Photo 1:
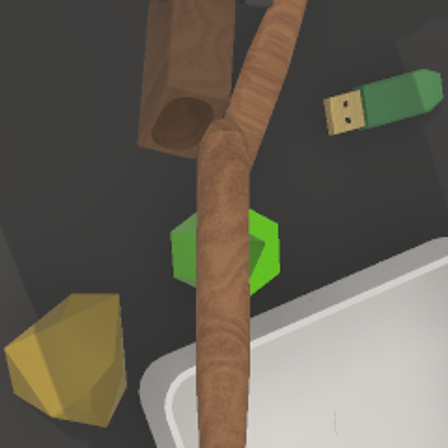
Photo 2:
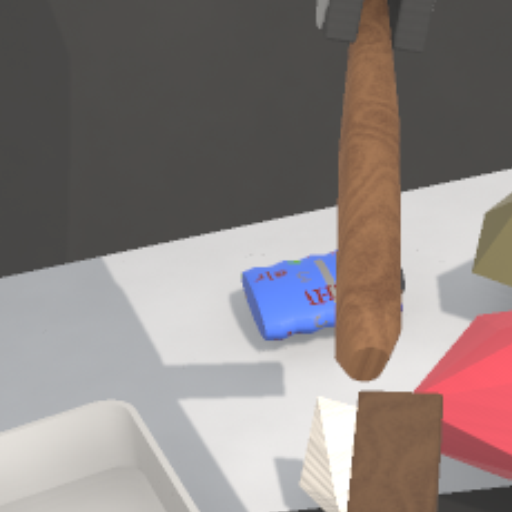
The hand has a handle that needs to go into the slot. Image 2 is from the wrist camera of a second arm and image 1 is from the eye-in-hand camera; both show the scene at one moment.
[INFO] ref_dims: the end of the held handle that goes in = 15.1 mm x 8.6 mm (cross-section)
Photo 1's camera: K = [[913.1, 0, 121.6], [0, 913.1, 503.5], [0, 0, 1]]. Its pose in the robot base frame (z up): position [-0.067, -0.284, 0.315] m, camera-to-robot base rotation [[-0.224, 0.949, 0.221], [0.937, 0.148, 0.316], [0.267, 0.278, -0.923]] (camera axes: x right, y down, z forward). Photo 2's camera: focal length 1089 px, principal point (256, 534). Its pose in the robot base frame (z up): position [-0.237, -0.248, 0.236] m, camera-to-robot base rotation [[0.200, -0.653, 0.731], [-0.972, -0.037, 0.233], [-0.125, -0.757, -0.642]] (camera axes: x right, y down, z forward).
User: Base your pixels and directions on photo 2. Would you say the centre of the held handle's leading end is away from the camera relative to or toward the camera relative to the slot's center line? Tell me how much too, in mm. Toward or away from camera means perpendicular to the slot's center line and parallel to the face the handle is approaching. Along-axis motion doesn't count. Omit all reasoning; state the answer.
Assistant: toward, 7.3 mm
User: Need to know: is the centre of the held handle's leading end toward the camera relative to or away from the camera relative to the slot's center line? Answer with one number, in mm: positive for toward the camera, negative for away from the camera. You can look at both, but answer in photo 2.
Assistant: 7.3
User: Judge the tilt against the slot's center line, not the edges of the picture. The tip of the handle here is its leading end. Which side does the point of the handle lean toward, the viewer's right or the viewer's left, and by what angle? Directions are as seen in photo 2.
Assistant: The viewer's right, 4°
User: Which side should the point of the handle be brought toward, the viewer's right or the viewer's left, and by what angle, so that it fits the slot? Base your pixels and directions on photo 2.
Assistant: The viewer's left, 4°
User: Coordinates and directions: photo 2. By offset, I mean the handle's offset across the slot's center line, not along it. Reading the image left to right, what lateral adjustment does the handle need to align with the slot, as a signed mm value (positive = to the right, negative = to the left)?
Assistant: +5.9 mm
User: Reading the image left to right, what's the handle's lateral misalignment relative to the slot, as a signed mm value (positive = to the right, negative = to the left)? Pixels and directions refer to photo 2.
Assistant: -5.9 mm
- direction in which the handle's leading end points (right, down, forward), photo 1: [0.02, -0.99, 0.14]
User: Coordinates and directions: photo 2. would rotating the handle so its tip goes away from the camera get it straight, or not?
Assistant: yes
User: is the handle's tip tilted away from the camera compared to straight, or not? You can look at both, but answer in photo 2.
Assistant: no
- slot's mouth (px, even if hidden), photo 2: (401, 421)
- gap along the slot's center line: 5.3 mm
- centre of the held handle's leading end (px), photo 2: (367, 365)
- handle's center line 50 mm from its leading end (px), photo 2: (368, 117)
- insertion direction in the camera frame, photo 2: [-0.12, 0.93, -0.35]
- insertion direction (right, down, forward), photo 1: [0.08, -0.97, 0.23]
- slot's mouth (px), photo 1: (181, 124)
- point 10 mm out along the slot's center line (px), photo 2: (406, 364)
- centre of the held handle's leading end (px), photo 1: (222, 132)
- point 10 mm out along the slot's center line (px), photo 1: (178, 172)
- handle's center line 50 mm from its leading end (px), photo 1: (222, 402)
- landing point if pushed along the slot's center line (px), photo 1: (223, 107)
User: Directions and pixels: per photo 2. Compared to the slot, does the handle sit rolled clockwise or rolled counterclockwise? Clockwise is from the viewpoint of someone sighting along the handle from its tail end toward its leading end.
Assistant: counterclockwise
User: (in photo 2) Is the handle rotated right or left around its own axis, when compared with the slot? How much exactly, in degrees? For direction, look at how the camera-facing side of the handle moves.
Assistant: right, 15 degrees
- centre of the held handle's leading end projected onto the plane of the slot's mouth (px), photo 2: (364, 396)
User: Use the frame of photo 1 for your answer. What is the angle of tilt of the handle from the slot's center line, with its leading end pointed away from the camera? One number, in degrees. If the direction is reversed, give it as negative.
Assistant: -5
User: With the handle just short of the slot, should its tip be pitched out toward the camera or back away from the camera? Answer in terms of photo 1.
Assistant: Back away from the camera
